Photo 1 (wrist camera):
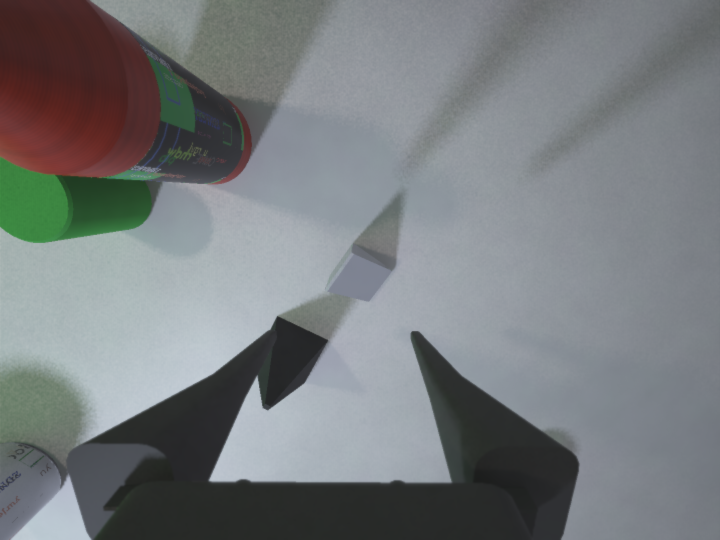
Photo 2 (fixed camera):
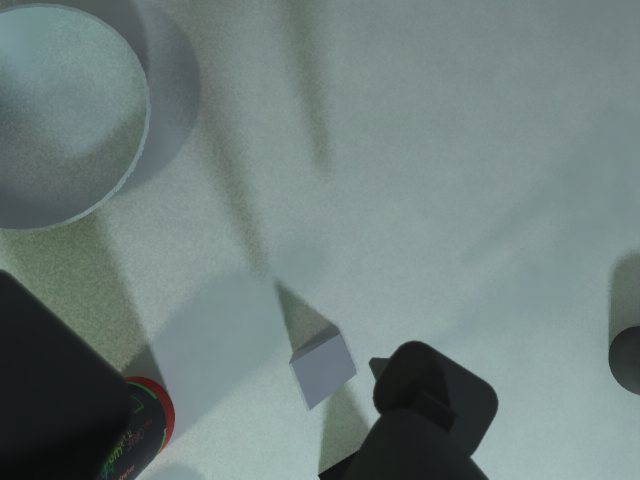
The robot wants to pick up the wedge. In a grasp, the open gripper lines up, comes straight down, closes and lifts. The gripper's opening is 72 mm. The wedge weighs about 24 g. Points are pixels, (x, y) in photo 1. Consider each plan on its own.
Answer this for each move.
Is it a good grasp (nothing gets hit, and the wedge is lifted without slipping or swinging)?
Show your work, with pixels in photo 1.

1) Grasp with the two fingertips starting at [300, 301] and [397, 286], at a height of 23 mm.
Way in: clear.
The fingers overlap it by 7 mm from their tips.
They meet a corner or a slope.
That's too steep for friction to hold.
Answer: No

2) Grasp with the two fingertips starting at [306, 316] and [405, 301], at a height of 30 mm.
Way in: clear.
Between the pads: nothing. They close 10 mm to the side of it.
Answer: No
